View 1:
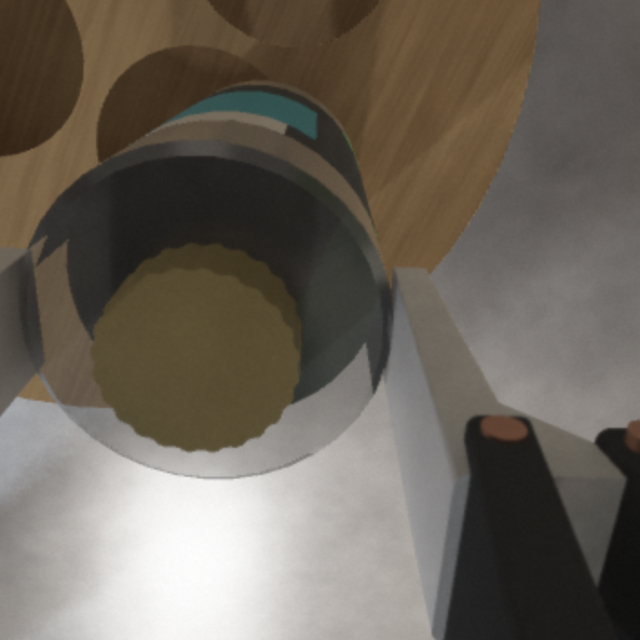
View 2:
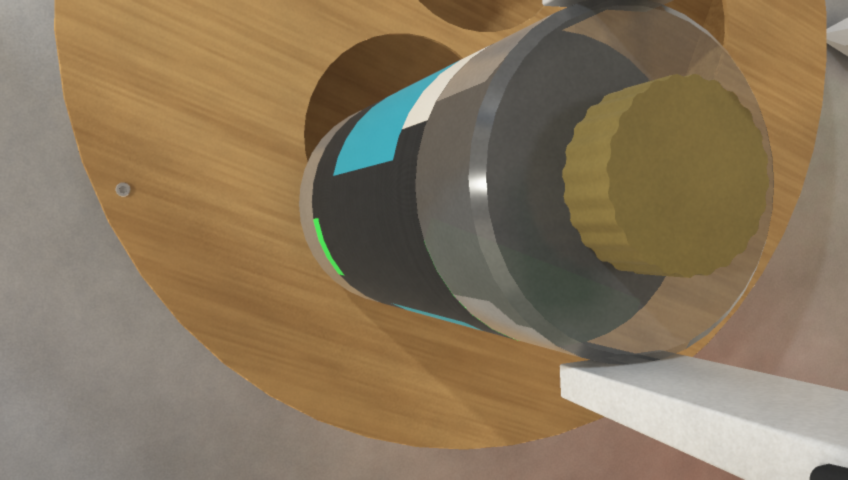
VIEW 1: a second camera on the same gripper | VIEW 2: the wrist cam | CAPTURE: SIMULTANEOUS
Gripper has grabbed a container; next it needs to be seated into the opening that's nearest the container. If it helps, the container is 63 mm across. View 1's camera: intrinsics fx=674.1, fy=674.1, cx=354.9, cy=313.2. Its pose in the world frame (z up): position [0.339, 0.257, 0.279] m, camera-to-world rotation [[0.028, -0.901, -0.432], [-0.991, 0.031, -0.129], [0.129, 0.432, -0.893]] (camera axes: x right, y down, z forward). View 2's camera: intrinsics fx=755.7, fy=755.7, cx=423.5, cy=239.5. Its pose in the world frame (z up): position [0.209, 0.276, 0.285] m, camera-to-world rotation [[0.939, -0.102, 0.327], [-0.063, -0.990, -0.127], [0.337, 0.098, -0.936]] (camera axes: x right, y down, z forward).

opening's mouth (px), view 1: [200, 152]
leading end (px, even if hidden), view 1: [264, 178]
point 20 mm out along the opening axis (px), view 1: [195, 166]
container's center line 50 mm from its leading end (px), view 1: [250, 216]
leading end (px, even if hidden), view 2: [394, 204]
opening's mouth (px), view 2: [405, 137]
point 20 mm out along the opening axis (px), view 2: [426, 135]
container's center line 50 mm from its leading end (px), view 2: [458, 198]
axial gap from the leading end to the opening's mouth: 0.61 cm
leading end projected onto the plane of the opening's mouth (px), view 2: [388, 203]
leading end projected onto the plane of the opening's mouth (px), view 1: [264, 173]

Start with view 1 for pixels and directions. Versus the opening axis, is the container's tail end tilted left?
yes

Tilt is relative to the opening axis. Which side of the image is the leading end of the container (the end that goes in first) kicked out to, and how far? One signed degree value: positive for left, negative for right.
-5°

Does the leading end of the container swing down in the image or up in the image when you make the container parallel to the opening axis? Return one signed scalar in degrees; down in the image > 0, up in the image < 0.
-3

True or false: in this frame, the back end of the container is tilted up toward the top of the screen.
True

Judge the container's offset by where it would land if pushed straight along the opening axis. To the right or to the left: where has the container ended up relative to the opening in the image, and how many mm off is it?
To the right, 21.1 mm

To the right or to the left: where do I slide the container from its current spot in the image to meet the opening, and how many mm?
To the left, 21.1 mm

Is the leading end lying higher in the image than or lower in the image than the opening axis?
lower

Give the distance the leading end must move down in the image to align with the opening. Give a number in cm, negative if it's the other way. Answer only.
-0.80

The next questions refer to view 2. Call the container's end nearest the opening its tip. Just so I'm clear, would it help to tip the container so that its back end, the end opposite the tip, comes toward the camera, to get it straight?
Yes

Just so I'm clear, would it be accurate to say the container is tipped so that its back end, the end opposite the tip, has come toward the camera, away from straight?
No

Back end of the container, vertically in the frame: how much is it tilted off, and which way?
5°, up

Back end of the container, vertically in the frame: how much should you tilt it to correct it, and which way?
5°, down
